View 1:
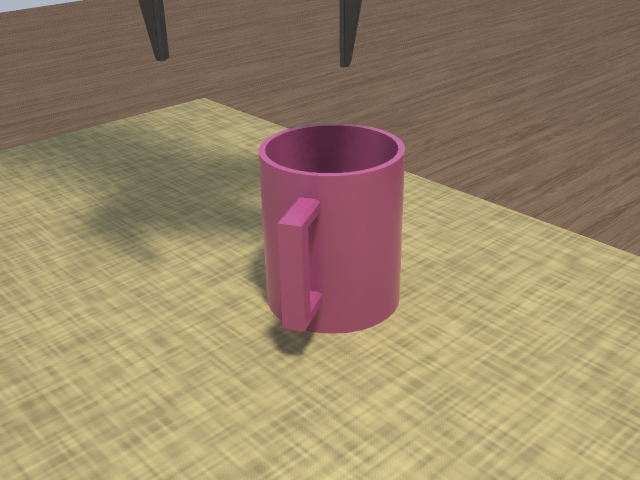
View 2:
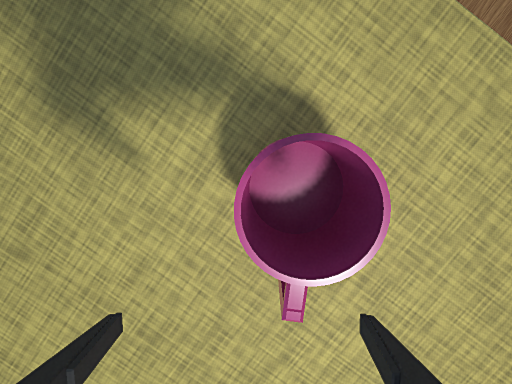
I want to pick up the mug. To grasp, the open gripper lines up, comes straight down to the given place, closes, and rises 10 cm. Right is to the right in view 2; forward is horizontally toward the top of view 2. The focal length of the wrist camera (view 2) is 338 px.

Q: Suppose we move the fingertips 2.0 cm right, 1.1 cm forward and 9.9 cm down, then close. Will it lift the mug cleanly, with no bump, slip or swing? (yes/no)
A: no

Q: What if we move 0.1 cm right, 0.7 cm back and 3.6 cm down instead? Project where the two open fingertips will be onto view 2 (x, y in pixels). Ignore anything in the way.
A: [158, 296] and [340, 296]

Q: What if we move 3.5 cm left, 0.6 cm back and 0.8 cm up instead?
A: [13, 349] and [259, 351]

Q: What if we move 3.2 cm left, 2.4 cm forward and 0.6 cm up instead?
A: [16, 263] and [268, 262]

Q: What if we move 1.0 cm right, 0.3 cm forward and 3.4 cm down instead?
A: [174, 277] and [360, 277]

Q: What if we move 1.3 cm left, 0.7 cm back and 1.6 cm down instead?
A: [108, 316] and [314, 317]

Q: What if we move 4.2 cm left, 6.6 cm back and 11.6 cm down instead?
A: [137, 322] and [253, 322]
